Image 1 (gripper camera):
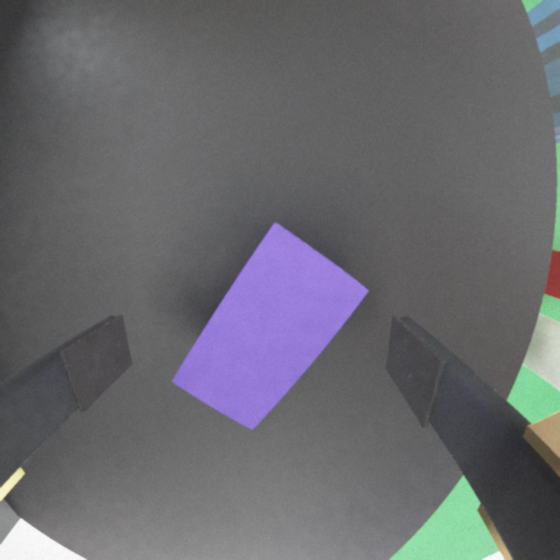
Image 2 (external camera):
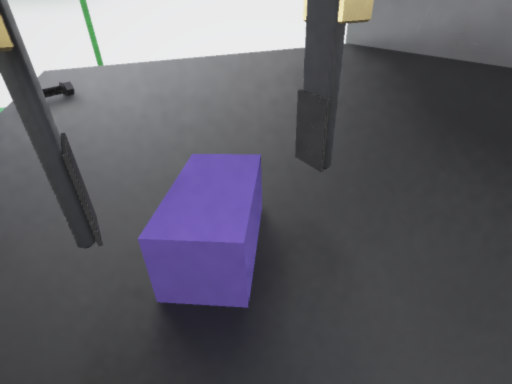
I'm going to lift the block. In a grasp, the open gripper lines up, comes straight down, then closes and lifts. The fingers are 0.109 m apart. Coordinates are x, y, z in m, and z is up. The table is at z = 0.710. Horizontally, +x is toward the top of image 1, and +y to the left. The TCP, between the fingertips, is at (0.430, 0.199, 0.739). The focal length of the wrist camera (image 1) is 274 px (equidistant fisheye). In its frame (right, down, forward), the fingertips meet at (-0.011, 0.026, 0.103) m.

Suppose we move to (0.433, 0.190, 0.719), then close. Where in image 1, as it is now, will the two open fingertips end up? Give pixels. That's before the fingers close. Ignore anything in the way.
(163, 320) and (392, 319)

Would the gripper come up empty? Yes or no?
No

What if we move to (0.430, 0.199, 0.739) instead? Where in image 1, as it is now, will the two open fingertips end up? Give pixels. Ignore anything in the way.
(128, 340) and (388, 342)

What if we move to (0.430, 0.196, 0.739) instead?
(133, 340) and (395, 342)
